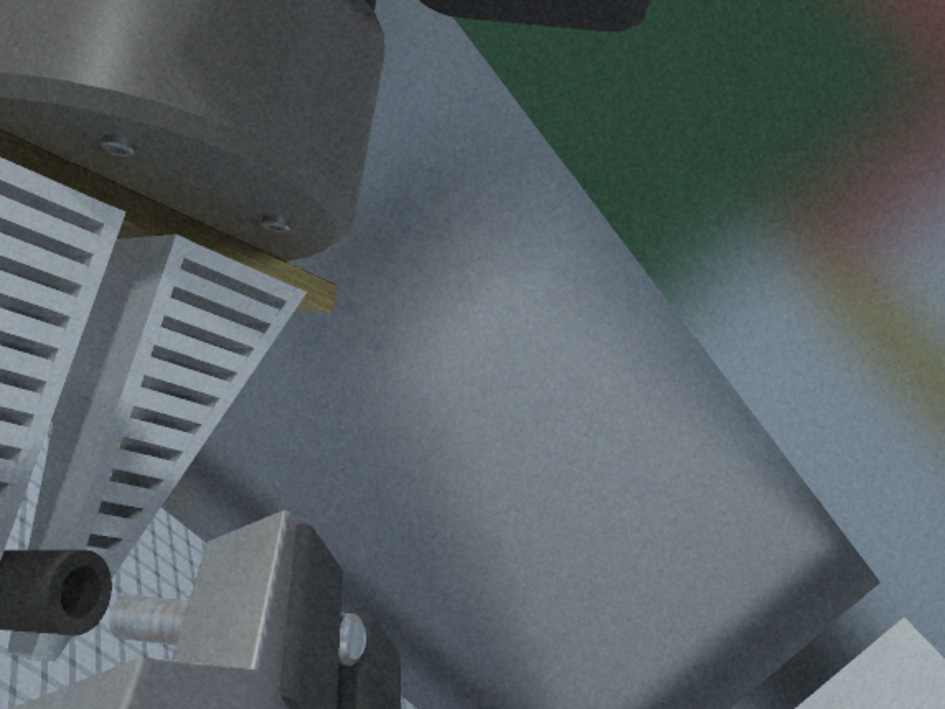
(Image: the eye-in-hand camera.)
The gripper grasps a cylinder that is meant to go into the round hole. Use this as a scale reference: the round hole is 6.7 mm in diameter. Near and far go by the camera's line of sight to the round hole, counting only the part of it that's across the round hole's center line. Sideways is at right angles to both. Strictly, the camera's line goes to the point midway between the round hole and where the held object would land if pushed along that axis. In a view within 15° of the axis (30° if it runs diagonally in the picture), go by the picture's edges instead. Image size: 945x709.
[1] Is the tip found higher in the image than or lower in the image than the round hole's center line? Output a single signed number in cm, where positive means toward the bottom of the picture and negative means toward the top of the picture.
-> 0.3

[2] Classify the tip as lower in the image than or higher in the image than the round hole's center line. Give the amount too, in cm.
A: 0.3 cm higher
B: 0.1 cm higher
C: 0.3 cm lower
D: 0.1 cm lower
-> C

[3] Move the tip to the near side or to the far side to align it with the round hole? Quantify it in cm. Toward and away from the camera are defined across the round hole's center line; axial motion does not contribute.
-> 0.2 cm to the far side

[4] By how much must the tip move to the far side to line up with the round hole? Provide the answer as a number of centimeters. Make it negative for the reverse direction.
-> 0.2

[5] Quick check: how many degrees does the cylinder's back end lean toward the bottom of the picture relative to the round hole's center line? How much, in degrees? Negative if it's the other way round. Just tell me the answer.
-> 1

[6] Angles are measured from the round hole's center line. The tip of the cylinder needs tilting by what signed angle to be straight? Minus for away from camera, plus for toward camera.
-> -2°

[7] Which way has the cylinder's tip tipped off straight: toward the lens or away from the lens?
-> Toward the lens, by 2°.
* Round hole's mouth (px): [80, 592]
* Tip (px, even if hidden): [121, 616]
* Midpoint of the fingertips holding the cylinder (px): [305, 610]
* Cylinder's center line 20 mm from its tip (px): [236, 628]
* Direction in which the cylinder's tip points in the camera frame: [-0.82, 0.19, 0.54]
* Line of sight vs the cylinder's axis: 42 degrees
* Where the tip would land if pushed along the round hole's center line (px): [66, 613]
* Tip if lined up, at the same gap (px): [135, 594]
